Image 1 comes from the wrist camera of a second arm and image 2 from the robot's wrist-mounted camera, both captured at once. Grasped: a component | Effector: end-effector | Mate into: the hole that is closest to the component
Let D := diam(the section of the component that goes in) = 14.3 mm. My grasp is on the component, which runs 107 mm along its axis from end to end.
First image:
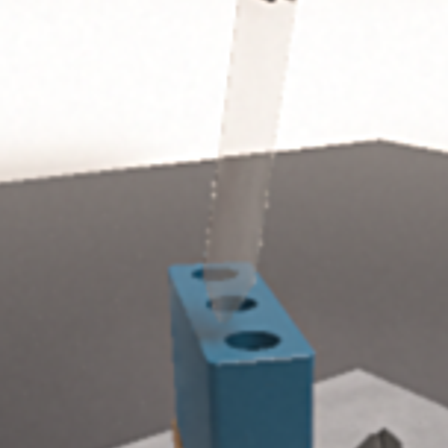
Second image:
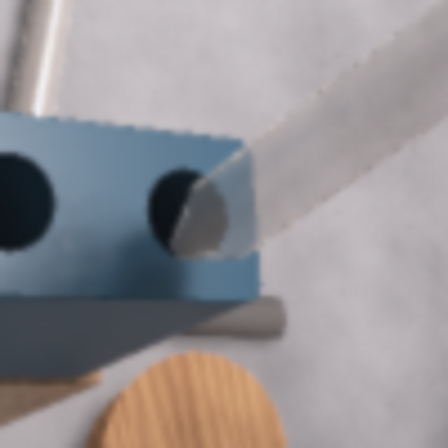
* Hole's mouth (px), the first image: (252, 340)
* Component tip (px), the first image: (222, 320)
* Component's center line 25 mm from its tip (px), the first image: (234, 236)
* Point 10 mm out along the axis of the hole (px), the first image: (252, 306)
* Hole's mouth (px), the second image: (188, 213)
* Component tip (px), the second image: (180, 248)
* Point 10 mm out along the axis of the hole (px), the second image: (218, 196)
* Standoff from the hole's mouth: 5 mm
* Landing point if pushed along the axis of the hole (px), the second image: (165, 256)
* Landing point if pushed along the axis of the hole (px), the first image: (223, 336)
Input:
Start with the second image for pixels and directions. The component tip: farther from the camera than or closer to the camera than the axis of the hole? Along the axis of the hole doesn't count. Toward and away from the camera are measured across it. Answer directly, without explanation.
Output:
Closer
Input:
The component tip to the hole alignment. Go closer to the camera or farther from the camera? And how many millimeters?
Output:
8 mm farther
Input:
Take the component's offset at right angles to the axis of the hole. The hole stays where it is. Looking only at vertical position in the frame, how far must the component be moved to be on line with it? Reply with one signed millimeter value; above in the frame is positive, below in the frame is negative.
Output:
+5 mm
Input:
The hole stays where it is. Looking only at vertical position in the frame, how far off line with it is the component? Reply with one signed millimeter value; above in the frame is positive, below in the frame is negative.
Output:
-5 mm
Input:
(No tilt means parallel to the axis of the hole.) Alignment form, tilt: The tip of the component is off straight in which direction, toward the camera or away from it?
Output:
The tip is off straight by 8° toward the camera.
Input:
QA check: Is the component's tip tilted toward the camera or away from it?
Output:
The tip is tilted 8° toward the camera.
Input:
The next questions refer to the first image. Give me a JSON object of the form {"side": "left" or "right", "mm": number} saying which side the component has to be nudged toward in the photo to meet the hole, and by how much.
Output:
{"side": "right", "mm": 8}
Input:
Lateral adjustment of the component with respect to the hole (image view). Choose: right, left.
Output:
Right
